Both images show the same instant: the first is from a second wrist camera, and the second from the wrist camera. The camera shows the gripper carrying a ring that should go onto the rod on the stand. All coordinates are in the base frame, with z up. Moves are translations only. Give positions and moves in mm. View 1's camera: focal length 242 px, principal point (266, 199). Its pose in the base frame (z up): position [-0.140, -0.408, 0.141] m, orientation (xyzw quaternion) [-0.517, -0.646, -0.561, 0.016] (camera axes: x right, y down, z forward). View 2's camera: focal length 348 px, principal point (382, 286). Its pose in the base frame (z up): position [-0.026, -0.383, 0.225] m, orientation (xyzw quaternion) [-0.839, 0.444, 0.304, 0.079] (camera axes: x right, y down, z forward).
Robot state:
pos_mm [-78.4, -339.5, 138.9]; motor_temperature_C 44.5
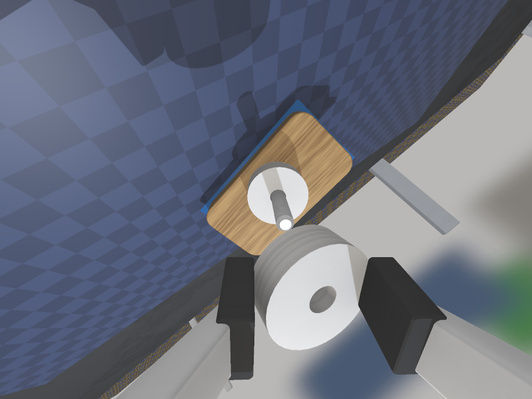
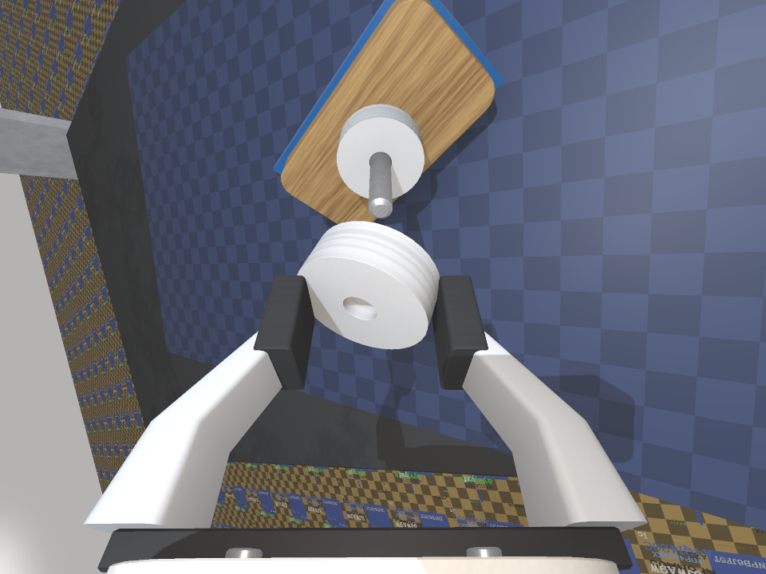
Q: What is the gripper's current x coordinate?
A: -78.4 mm
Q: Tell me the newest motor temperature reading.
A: 44.5 C
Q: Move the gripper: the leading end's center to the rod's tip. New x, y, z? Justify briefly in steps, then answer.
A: Now at [-78.4, -339.5, 138.9]
Move by [9.2, 25.2, -25.0]
x: -78.4 + 9.2 = -69.2
y: -339.5 + 25.2 = -314.3
z: 138.9 - 25.0 = 113.9
Final answer: [-69.2, -314.3, 113.9]
